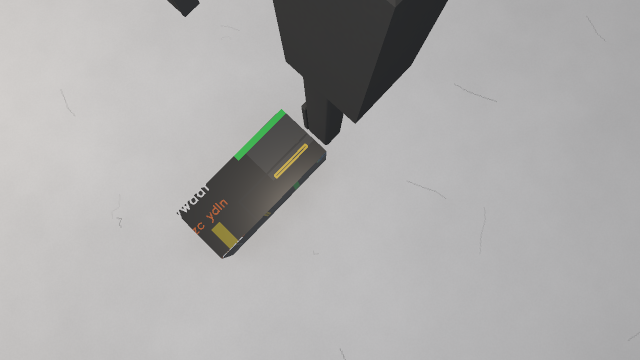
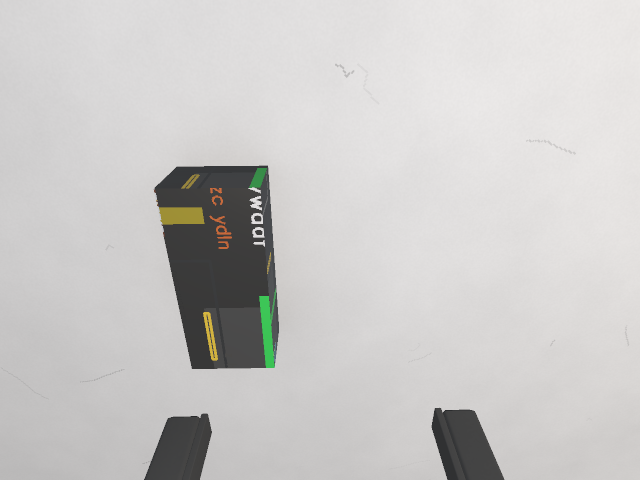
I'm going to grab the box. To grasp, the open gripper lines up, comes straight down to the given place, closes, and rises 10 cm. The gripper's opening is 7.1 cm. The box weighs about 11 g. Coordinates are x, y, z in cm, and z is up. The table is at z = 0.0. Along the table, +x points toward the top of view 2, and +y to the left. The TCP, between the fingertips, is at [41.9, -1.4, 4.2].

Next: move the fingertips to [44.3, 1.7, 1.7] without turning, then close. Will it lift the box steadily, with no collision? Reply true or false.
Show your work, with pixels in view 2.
Open fingertips: [128, 313] and [333, 308]
Their height above the table: 1.7 cm
Way in: clear.
The fingers overlap it by 0.4 cm from their tips.
Width at the pads: 2.9 cm
Once gripped, the pads press on it head-on.
Weight: about 11 g
Center of mass: [228, 272], 1.2 cm horizontally from the middle of where it's gripped
The pads can hold that.
Answer: true
